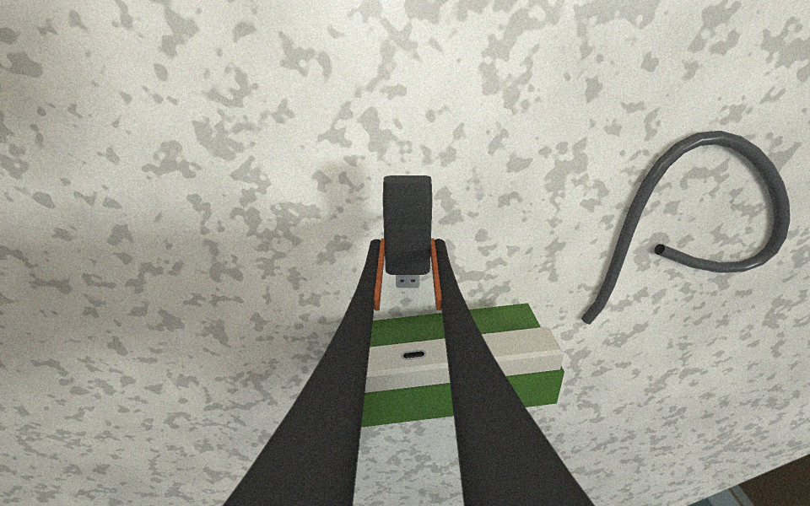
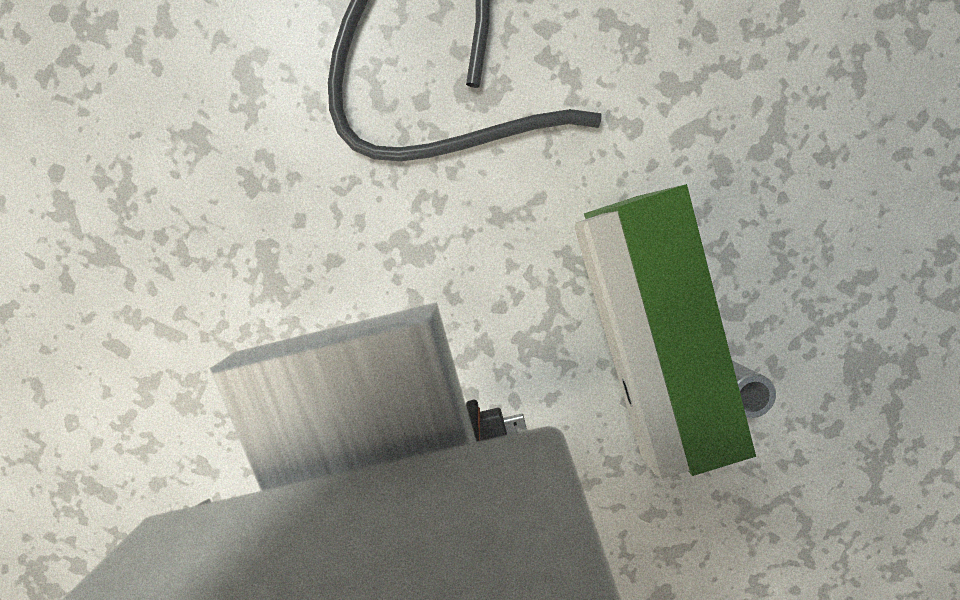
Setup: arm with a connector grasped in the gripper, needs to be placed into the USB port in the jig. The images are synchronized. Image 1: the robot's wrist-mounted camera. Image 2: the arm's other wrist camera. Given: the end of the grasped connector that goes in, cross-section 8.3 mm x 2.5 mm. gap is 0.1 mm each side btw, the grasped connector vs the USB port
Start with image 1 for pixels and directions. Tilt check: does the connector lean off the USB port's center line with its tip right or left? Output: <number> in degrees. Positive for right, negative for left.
-4.0
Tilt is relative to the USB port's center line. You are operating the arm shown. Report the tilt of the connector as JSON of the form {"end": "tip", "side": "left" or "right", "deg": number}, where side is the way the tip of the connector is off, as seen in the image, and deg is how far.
{"end": "tip", "side": "left", "deg": 4.0}
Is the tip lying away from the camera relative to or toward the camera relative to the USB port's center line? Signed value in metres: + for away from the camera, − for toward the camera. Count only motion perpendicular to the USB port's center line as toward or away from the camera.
+0.0001
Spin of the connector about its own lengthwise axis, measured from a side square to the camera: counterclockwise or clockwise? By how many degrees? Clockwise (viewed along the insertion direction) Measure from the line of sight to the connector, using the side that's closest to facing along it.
0.0°
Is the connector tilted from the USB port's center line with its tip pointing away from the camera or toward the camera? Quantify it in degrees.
Toward, 2.1°
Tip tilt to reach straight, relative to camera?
2.1° away from the camera.
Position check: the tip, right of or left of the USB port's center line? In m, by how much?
0.0000 m
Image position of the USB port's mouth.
(413, 354)
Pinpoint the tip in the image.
(407, 286)
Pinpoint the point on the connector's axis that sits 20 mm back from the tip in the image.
(407, 236)
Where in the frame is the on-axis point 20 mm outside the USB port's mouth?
(410, 318)
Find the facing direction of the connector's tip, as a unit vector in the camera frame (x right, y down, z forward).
[0.01, 0.85, 0.53]
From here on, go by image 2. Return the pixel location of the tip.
(525, 424)
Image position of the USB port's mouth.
(627, 392)
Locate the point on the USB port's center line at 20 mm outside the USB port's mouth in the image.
(569, 410)
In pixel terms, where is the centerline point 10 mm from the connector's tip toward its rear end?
(496, 431)
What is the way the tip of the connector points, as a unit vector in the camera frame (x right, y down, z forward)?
[0.97, -0.24, -0.06]
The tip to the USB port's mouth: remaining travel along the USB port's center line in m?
0.0353 m
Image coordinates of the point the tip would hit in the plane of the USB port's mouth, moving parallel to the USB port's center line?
(627, 392)
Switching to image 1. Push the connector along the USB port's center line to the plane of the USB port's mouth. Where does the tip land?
(413, 354)
